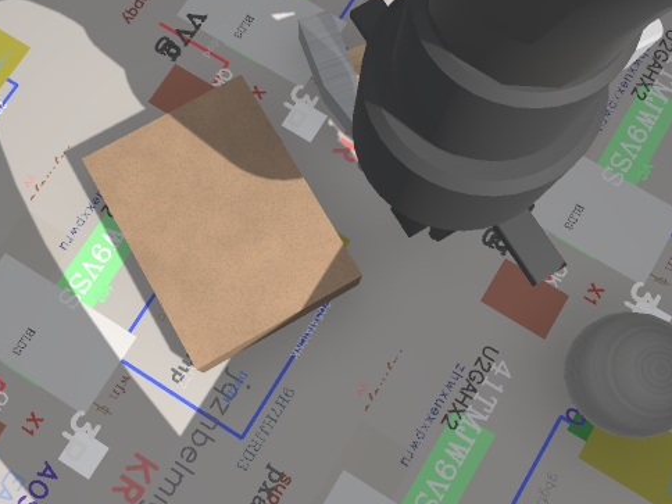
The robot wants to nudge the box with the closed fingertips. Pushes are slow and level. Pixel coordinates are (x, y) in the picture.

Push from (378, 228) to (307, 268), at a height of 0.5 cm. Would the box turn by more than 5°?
Yes.
